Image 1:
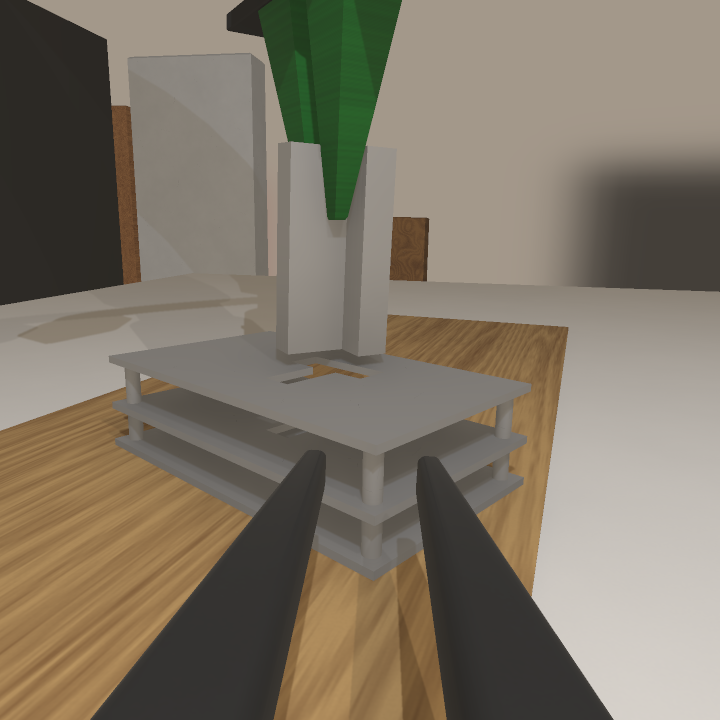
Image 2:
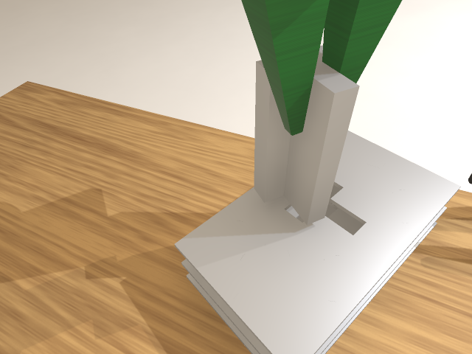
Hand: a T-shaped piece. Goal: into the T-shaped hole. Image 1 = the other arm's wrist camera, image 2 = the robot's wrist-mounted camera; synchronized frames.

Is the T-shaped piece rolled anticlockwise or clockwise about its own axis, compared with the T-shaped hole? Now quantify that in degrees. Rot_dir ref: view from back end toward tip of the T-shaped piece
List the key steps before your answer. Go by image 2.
Across its tip, its midline runs from [269, 209] to [323, 188]
Matched to the T-shaped hole, that would run from [274, 215] to [317, 183]
So it's rolled about 16° clockwise
=> clockwise, 16 degrees

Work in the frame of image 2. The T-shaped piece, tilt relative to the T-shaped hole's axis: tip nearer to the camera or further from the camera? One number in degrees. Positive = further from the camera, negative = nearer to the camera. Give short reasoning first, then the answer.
Tip at [297, 198]
50 mm back along its center line: [311, 109]
If it were straight, that would be at [306, 111]
The difference has a component of 2.7 px further from the camera
At about 1.55 px/mm, that's 2.7 / 1.55 = 1.7 mm
Its back end leans asin(1.7 / 50) = 2° that way, so its tip points nearer to the camera
=> -2

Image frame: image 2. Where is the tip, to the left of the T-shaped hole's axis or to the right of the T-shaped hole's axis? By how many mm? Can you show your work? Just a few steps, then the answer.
Tip at [297, 198], T-shaped hole at [331, 209]
Gap along the axis ≈ 4.8 mm
Pushed straight in, it lands at [296, 204]
Its miss has a component of 34.9 px to the left
Scale that way ≈ 2.1 px/mm
Offset = 34.9 / 2.1 = 16.6 mm
=> left, 16.6 mm

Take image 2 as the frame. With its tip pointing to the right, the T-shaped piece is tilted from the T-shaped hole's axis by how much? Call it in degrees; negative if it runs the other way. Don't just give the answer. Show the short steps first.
Tip at [297, 198]
50 mm back along its center line: [311, 109]
If it were straight, that would be at [306, 111]
The difference has a component of 4.0 px to the right
At about 2.71 px/mm, that's 4.0 / 2.71 = 1.5 mm
Its back end leans asin(1.5 / 50) = 2° that way, so its tip points to the left
=> -2

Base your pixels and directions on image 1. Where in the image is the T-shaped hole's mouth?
[314, 372]

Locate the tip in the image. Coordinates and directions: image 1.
[323, 347]

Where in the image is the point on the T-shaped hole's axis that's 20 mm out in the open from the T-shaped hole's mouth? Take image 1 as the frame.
[314, 310]

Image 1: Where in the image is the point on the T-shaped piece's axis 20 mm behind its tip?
[324, 289]

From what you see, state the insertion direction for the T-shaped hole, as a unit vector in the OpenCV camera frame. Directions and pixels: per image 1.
[-0.02, 0.98, 0.22]

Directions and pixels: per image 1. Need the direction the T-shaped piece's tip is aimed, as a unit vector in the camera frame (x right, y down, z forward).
[-0.05, 0.97, 0.25]

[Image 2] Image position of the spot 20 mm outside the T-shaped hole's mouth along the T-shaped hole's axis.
[337, 180]

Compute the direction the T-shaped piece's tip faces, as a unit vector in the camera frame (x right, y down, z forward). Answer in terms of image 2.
[0.04, 0.71, 0.71]

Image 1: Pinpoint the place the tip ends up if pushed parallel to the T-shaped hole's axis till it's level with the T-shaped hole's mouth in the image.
[323, 360]
